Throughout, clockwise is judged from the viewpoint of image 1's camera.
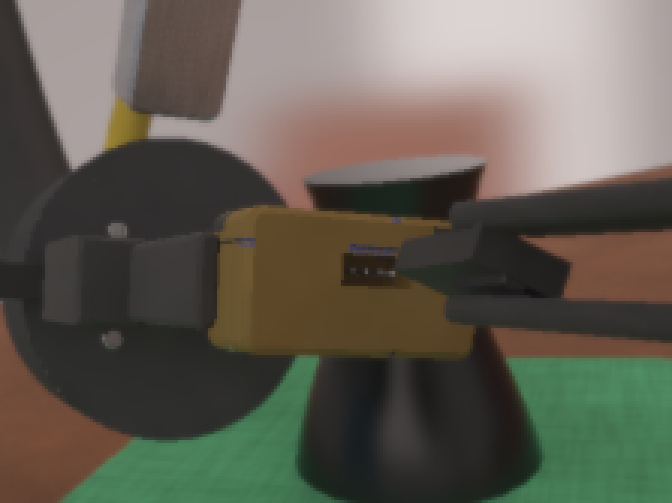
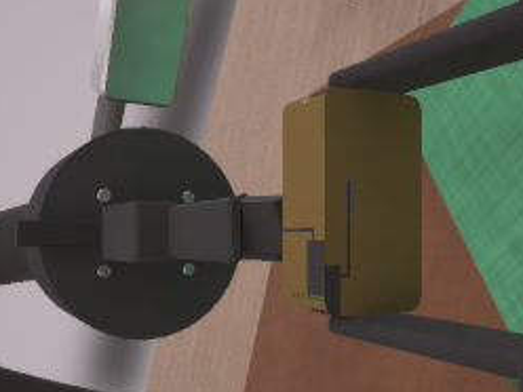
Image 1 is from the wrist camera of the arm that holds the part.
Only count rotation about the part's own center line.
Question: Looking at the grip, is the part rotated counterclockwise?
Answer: no
